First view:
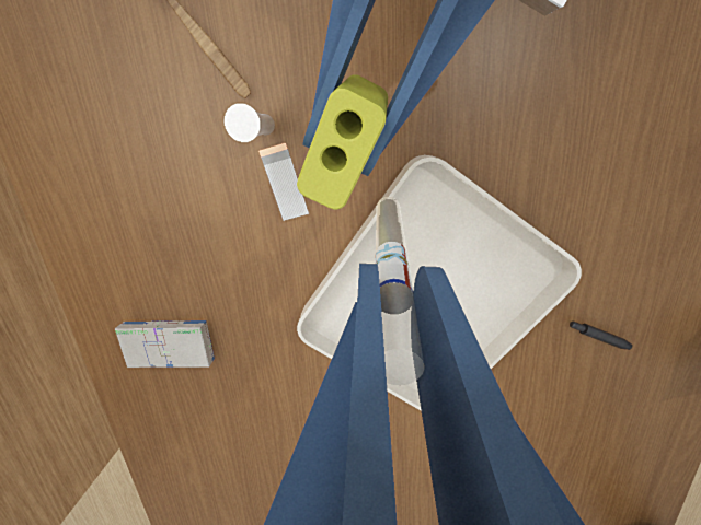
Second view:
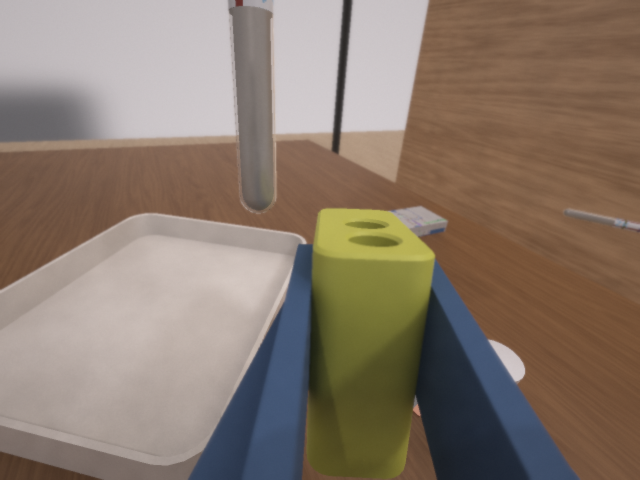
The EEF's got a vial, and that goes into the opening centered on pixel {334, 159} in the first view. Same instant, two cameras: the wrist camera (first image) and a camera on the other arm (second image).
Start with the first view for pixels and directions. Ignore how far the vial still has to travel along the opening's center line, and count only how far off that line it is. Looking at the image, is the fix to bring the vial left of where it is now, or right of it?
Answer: The fix is to bring it left.

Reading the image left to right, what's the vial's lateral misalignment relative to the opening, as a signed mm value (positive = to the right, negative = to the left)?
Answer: +26 mm

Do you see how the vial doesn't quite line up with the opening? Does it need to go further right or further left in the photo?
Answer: It needs to go further left.

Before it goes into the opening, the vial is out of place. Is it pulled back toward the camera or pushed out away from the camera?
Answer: Pushed out

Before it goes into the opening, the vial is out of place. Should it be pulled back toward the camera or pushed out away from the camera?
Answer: Pulled back

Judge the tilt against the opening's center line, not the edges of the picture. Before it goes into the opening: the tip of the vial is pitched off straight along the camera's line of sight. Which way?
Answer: Away from the lens
